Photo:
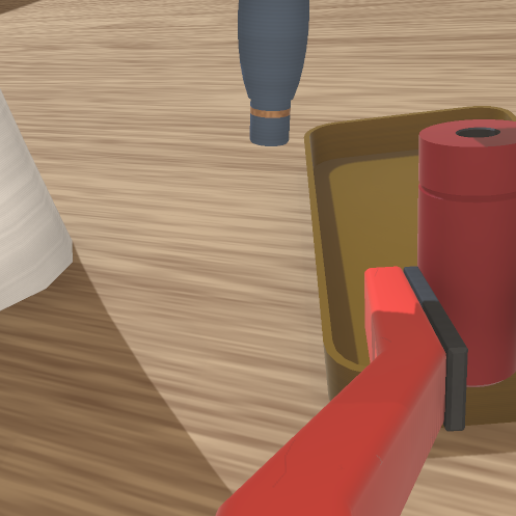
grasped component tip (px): [269, 141]
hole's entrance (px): [477, 132]
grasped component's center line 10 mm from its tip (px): [271, 64]
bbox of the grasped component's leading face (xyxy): [249, 135, 288, 146]
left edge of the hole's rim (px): [457, 133]
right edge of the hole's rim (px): [498, 131]
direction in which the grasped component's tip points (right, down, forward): [-0.02, 0.88, 0.47]
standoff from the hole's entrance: 2.9 mm
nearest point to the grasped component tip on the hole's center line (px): [478, 111]
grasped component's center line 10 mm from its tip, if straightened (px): [263, 63]
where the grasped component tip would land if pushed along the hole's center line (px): [270, 162]
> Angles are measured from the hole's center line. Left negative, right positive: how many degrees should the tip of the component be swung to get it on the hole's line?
7°
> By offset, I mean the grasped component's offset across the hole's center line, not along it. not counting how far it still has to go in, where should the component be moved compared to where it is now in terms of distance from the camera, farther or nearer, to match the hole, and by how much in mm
farther, 11.3 mm
